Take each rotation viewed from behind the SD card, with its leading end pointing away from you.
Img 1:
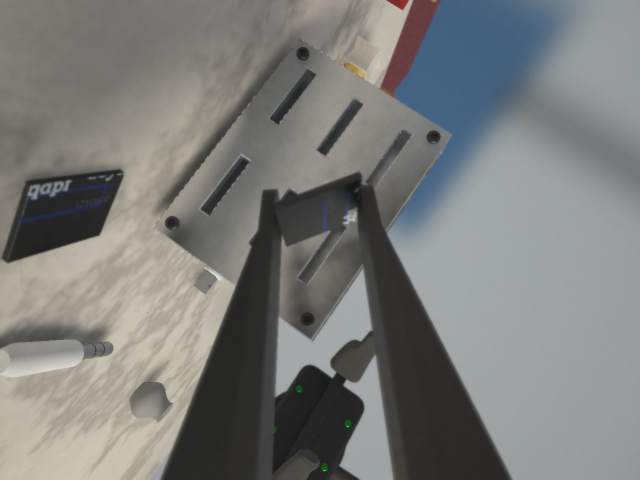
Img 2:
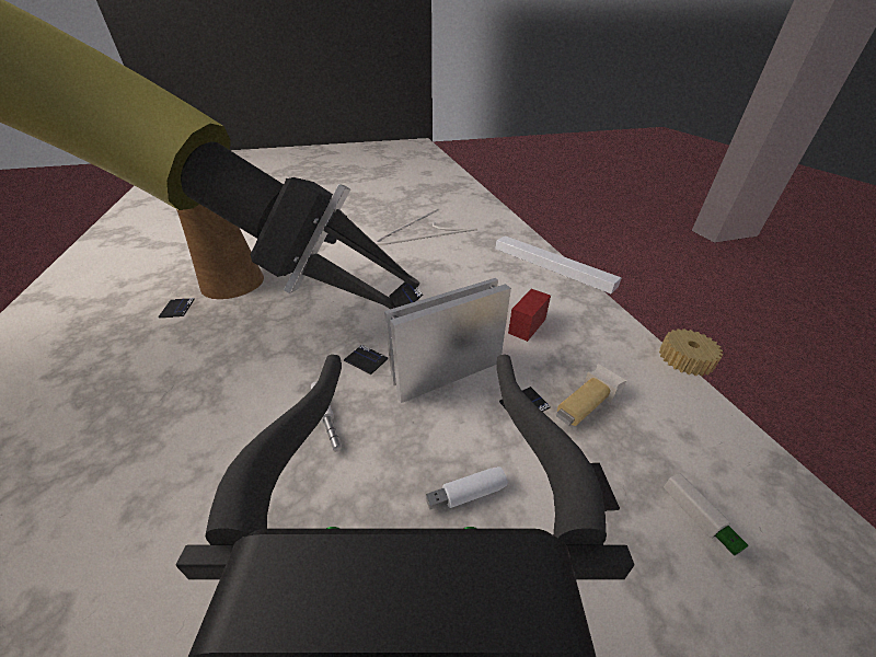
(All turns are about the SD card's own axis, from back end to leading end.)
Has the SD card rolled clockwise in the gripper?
No
